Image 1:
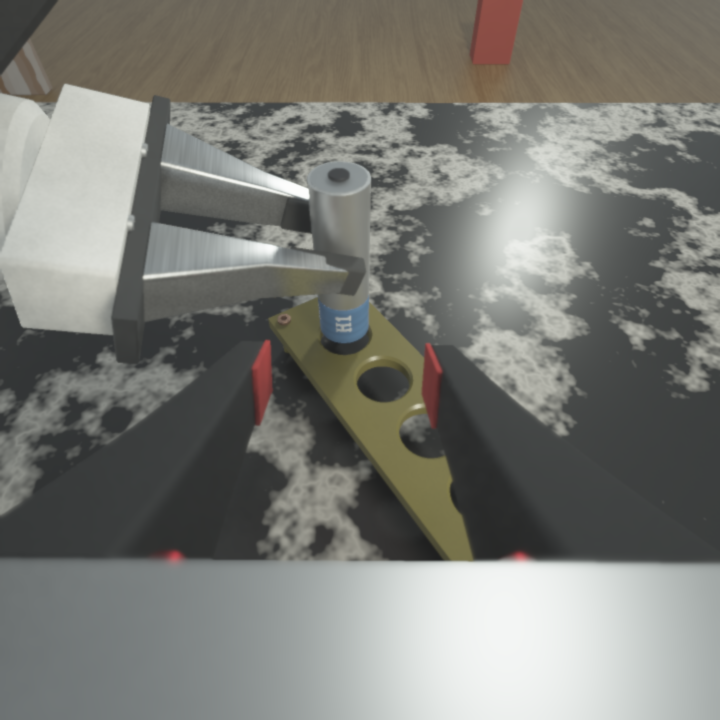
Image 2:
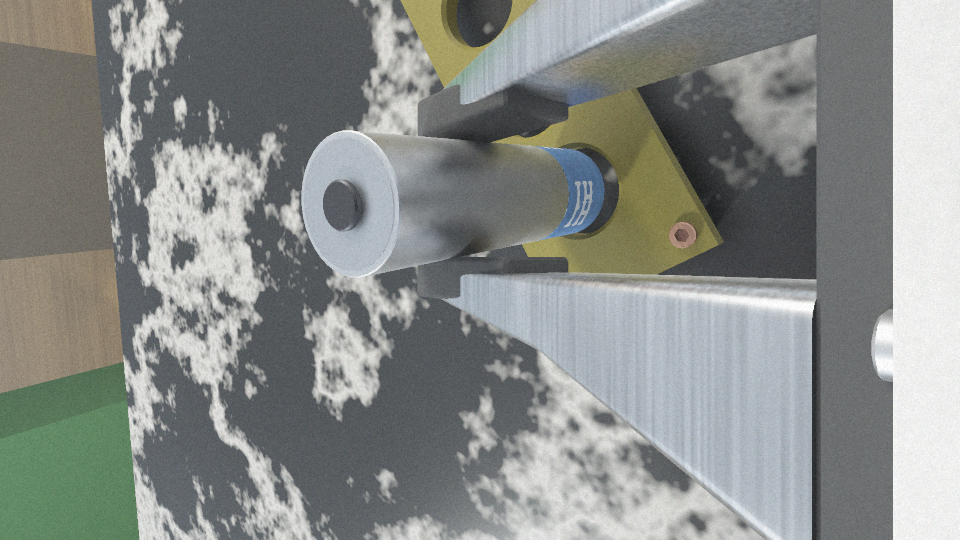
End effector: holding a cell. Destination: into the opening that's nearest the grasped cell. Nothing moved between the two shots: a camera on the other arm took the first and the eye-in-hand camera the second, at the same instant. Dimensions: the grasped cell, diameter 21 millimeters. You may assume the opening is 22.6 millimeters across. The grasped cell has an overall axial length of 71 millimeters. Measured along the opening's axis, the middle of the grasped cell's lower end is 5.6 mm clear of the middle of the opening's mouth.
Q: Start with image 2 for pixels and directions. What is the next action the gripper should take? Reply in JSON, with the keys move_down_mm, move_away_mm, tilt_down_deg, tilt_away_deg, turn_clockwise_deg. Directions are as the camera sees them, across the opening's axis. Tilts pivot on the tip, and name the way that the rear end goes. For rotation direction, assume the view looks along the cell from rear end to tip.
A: {"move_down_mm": 0.1, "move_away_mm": -0.1, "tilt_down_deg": 0, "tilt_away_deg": 0, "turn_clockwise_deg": 0}
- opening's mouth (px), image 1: [344, 334]
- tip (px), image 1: [344, 325]
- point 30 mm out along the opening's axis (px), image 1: [342, 283]
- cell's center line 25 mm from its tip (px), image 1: [342, 282]
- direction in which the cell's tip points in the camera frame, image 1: [0.00, 0.64, 0.77]
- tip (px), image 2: [564, 191]
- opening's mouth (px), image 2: [575, 191]
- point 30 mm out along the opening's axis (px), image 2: [513, 195]
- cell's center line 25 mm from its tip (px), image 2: [511, 195]
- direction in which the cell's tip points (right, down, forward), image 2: [0.58, -0.13, 0.81]
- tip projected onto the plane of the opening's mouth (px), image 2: [574, 191]
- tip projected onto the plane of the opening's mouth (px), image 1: [344, 334]
